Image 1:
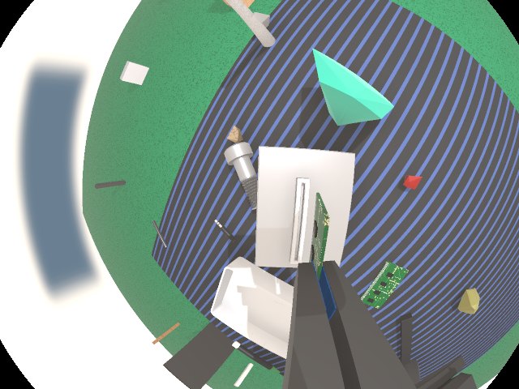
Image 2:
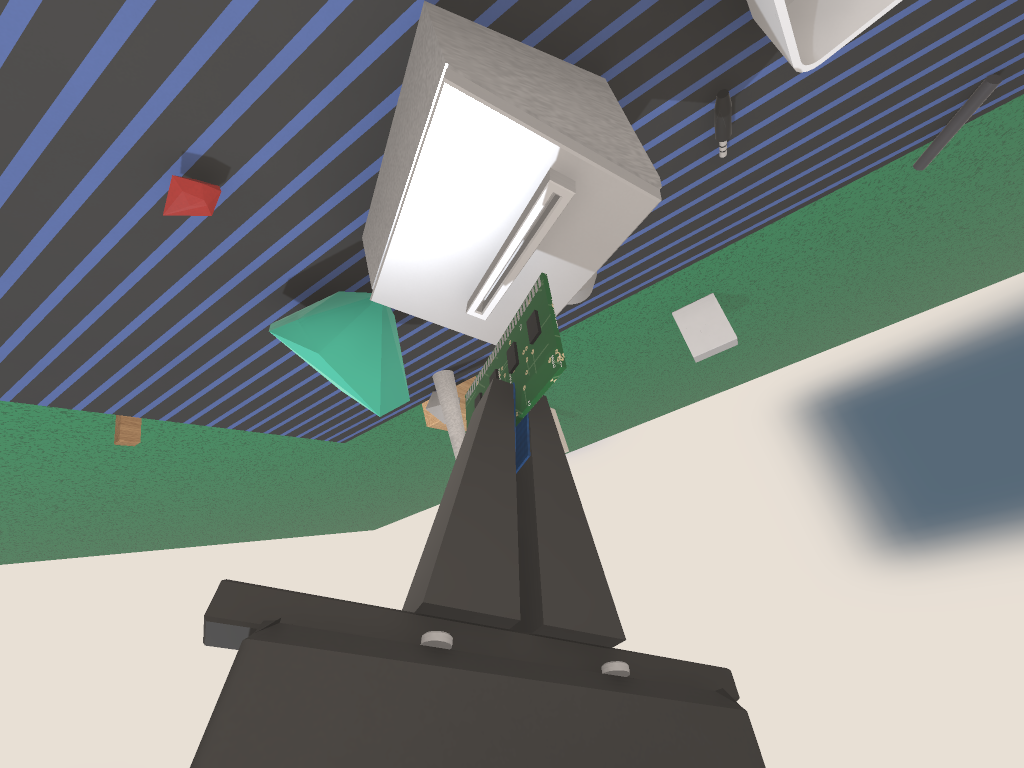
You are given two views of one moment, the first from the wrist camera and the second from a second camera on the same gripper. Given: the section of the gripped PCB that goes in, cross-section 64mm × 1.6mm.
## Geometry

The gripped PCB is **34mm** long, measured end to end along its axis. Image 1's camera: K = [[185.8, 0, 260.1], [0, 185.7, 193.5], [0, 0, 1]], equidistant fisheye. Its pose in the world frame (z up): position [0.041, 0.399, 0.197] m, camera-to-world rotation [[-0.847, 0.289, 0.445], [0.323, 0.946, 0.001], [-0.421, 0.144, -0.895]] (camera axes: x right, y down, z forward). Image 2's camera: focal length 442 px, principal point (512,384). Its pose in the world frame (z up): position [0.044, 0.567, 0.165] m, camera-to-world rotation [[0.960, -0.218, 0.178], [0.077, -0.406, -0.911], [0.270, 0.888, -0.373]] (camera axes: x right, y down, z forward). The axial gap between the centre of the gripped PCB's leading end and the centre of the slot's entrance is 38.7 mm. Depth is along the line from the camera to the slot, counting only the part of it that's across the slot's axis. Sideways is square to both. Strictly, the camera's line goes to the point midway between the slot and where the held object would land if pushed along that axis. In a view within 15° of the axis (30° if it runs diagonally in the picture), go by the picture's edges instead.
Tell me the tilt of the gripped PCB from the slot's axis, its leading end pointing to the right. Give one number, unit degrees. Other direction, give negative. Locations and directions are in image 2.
-9
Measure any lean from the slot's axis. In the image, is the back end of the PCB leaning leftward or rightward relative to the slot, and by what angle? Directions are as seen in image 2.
Rightward, 9°
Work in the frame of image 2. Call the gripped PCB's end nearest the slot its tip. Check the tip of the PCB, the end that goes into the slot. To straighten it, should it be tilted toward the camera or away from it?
Toward the camera
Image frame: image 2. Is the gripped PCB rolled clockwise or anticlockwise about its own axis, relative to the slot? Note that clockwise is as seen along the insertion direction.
Anticlockwise
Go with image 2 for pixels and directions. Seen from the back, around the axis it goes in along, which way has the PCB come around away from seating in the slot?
Counterclockwise
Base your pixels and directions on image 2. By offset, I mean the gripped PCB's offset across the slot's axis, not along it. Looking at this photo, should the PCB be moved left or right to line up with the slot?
It should be moved right.
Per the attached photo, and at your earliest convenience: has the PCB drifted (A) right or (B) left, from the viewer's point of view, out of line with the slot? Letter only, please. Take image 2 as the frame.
B
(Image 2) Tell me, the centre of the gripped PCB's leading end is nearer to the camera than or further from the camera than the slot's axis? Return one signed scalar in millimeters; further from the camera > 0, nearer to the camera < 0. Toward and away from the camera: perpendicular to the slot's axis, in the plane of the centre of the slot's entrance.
+0.3
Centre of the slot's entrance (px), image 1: (300,225)
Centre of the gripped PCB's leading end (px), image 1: (312,245)
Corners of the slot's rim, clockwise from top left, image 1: (302,183), (305,183), (297,260), (294,260)
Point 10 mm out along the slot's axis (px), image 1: (302,229)
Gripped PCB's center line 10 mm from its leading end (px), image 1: (313,255)
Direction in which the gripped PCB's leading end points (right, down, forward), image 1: [0.19, -0.27, 0.94]
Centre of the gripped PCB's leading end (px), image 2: (499,343)
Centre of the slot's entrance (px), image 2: (512,263)
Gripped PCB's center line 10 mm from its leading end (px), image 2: (502,367)
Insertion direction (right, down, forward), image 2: [0.07, -0.84, 0.54]
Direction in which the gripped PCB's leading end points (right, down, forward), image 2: [-0.10, -0.81, 0.57]
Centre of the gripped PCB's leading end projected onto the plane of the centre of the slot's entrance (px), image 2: (508,263)
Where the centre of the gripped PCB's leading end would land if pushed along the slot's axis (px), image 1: (301,224)
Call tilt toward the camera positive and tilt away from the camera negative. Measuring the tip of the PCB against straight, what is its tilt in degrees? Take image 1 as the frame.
+2°
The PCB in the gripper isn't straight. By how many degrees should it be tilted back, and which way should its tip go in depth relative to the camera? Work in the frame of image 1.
2°, tip away from the camera
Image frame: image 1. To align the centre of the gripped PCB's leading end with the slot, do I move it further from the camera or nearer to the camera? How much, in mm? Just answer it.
0.1 mm further
